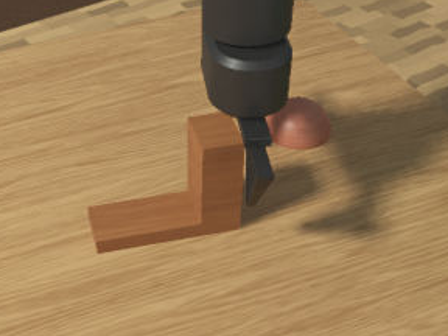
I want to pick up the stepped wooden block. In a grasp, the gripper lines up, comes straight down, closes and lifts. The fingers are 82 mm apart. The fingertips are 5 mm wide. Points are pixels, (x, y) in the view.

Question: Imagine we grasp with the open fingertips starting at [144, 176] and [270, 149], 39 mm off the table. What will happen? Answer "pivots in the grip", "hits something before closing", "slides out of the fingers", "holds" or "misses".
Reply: holds
